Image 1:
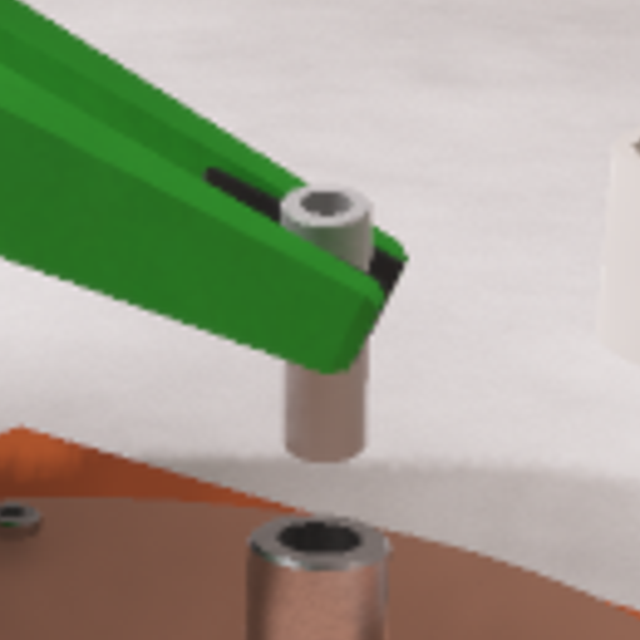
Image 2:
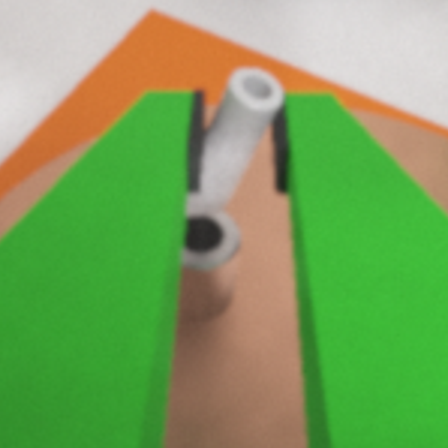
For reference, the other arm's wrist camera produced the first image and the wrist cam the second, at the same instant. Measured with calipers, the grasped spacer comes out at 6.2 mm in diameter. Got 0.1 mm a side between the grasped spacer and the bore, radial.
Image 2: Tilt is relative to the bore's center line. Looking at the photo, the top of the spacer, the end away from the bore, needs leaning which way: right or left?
left
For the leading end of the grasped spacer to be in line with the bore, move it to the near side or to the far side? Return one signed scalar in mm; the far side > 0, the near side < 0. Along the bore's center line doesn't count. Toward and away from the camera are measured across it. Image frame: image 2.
0
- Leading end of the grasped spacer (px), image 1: [324, 440]
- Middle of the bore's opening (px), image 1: [319, 538]
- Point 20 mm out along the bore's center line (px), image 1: [332, 278]
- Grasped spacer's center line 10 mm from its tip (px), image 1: [325, 322]
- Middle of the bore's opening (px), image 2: [200, 233]
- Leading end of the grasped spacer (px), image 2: [203, 195]
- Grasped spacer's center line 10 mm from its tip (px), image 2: [229, 142]
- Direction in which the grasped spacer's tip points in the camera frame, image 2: [-0.32, 0.65, 0.69]
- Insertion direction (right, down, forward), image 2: [-0.08, 0.68, 0.72]
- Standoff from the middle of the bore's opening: 8 mm
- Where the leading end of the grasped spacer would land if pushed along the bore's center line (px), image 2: [200, 233]
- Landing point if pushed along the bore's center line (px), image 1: [320, 538]
